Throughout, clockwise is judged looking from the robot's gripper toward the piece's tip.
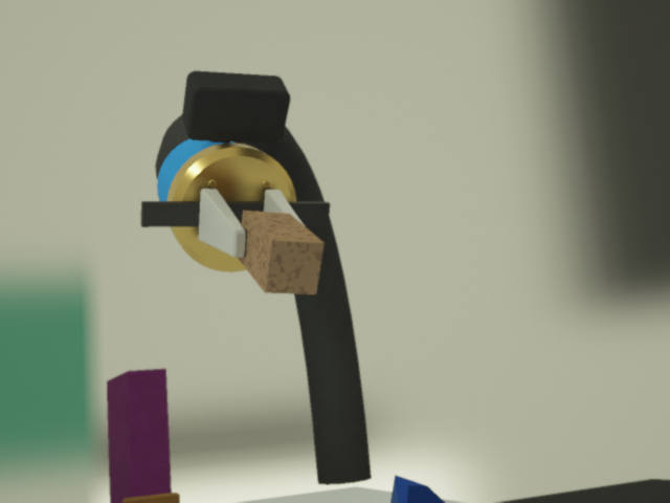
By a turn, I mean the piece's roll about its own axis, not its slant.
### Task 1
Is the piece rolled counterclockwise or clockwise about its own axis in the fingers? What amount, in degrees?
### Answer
Counterclockwise, 3.7°

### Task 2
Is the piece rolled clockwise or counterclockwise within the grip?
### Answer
Counterclockwise

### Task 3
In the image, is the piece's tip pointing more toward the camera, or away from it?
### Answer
Toward
